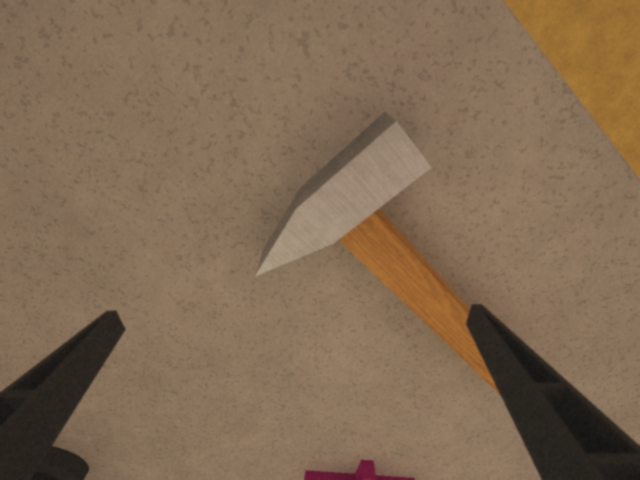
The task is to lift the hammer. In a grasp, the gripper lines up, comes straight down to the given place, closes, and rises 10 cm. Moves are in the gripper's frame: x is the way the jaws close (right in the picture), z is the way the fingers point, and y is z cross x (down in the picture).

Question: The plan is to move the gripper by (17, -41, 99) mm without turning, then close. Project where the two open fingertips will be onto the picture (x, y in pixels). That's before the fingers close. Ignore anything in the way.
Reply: (232, 122) and (439, 117)

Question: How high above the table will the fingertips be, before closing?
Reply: 17 mm

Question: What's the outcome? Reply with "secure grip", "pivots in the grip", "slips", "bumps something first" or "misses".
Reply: slips

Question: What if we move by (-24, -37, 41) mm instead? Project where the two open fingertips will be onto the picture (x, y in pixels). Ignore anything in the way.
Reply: (82, 167) and (376, 159)

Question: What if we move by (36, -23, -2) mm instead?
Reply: (221, 261) and (632, 253)

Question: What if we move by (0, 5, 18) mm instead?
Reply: (153, 295) and (444, 289)

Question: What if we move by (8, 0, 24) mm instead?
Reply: (179, 272) and (463, 266)

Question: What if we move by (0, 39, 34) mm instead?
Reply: (191, 325) and (419, 321)

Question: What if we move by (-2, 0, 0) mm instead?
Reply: (114, 320) and (461, 314)

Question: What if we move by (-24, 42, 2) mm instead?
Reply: (103, 396) and (380, 392)
